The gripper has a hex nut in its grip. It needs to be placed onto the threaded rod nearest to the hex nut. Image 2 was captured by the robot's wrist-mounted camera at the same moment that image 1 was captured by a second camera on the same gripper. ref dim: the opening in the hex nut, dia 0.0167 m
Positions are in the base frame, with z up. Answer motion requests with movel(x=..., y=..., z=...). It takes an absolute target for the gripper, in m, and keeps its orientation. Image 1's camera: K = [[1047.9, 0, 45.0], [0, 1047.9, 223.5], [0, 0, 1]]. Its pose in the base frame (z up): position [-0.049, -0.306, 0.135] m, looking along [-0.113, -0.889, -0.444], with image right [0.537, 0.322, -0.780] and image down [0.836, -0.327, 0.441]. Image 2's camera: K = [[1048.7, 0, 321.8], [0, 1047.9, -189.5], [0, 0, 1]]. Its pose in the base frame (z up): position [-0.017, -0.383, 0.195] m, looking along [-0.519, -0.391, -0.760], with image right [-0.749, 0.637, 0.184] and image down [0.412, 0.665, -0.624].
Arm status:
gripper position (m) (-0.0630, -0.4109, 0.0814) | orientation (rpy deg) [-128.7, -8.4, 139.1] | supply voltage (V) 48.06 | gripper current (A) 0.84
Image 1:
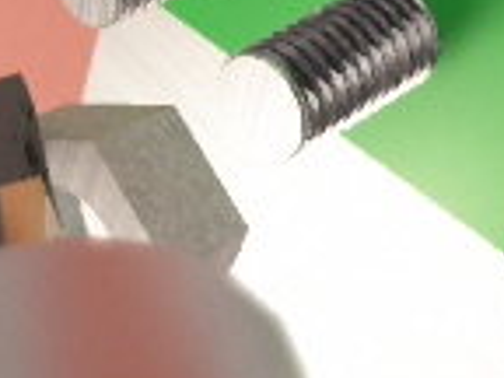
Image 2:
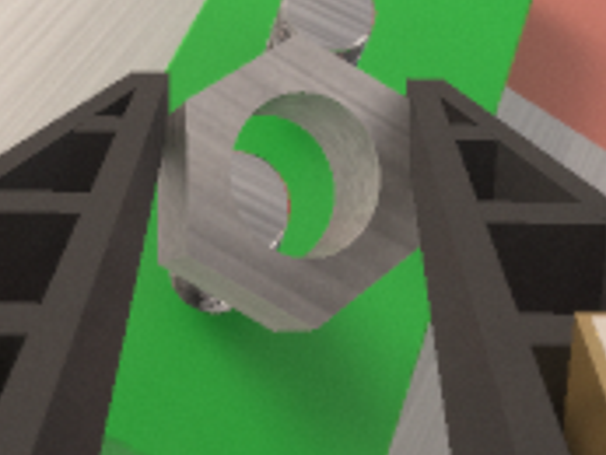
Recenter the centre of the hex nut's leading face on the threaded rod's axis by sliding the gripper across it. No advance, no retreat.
movel(x=-0.0674, y=-0.4170, z=0.0814)
